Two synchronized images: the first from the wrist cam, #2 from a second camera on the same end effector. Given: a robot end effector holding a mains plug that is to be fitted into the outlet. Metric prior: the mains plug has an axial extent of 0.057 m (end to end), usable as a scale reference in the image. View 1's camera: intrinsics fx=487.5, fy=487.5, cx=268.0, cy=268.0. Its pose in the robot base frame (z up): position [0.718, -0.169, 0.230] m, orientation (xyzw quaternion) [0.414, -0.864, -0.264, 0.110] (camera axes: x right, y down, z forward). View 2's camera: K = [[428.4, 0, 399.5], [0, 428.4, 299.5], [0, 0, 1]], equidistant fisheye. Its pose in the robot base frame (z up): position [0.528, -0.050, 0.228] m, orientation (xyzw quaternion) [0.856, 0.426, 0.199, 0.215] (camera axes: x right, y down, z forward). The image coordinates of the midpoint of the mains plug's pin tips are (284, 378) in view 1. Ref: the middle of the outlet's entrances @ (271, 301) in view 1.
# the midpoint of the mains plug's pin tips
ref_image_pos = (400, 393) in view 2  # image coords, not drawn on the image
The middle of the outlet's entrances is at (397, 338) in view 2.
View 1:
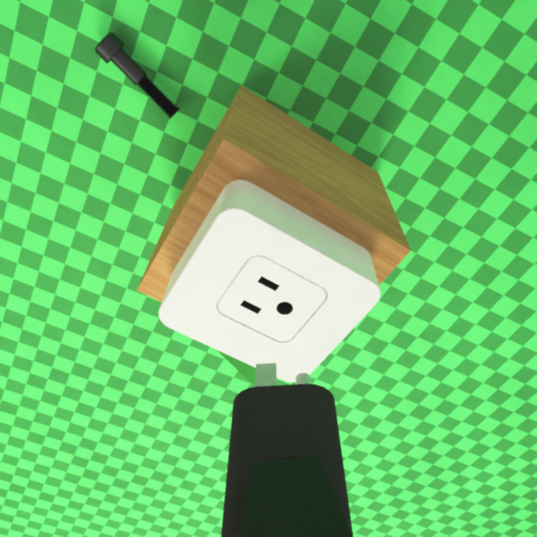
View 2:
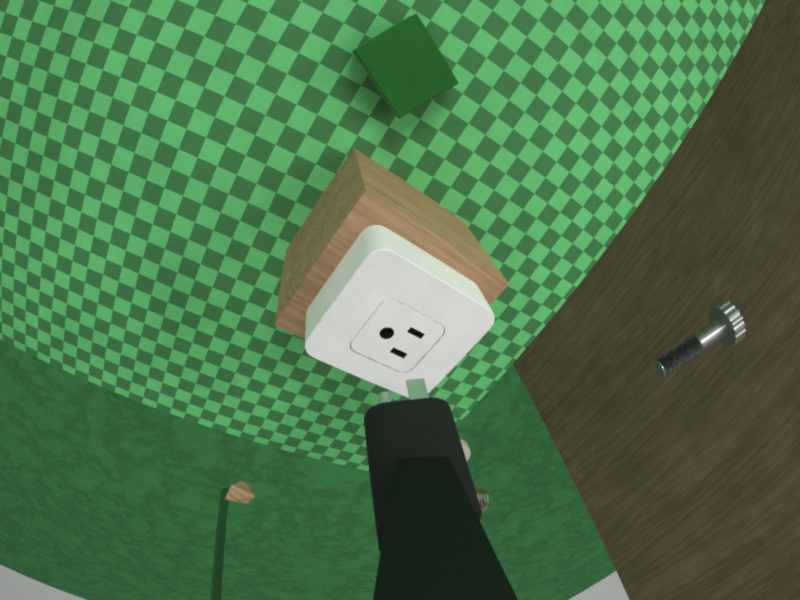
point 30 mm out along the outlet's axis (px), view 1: (269, 358)
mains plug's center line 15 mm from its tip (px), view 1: (285, 416)
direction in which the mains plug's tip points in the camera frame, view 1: [0.01, -0.54, 0.84]
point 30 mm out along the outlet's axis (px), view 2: (410, 386)
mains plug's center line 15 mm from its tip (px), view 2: (406, 425)
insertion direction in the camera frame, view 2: [-0.16, -0.54, 0.83]
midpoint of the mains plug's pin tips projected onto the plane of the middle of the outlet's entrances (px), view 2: (387, 333)
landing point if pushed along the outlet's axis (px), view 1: (284, 307)

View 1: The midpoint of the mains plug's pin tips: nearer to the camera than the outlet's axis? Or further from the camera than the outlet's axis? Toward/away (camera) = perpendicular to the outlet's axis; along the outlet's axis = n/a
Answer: further

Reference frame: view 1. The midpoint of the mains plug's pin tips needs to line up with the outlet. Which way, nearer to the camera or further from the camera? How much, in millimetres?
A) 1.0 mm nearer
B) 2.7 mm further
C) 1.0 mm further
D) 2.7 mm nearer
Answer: D

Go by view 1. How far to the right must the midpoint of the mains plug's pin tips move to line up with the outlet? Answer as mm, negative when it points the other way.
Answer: -4.9

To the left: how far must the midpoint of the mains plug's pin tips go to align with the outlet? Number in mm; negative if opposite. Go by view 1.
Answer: 4.9

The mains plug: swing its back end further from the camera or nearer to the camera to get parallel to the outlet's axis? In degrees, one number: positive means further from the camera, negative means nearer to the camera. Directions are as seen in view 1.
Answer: 1

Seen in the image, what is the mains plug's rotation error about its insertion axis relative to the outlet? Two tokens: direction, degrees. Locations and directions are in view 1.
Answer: anticlockwise 37

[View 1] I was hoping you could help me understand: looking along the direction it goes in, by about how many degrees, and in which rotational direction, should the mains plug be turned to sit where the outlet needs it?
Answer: 37° clockwise

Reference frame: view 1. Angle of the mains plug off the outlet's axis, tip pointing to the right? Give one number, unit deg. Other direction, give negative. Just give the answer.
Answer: -1
